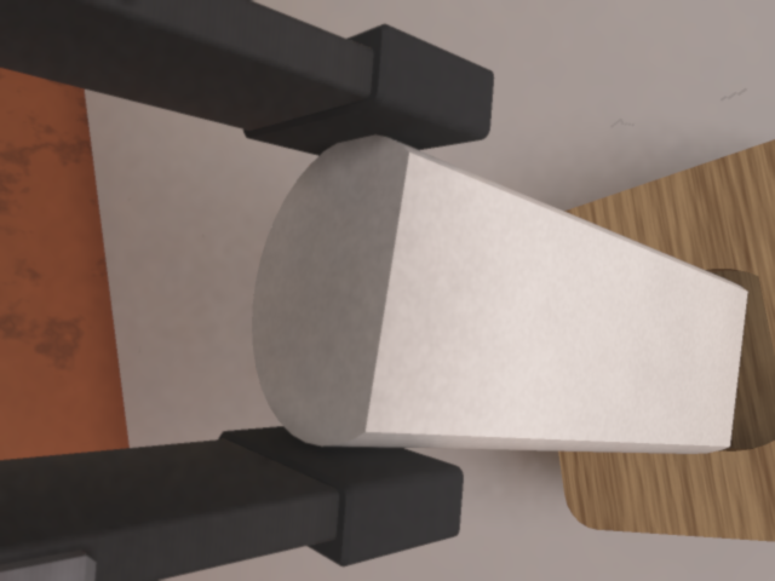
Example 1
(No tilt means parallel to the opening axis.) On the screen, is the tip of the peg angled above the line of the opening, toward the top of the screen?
No
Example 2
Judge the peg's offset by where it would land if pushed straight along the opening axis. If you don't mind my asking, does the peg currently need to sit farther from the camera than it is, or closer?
closer
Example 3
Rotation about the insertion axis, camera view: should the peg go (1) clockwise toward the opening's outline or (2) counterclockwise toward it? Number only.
2
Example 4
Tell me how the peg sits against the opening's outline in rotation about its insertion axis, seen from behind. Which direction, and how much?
Clockwise, 14 degrees
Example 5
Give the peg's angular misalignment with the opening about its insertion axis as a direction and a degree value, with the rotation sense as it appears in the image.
clockwise 14 deg
